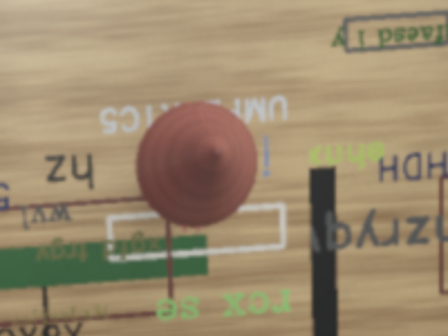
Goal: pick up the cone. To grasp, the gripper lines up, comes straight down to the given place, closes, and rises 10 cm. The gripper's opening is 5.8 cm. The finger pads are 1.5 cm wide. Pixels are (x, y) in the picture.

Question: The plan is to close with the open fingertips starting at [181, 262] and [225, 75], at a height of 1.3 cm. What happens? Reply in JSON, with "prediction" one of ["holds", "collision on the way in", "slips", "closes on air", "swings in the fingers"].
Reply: {"prediction": "slips"}
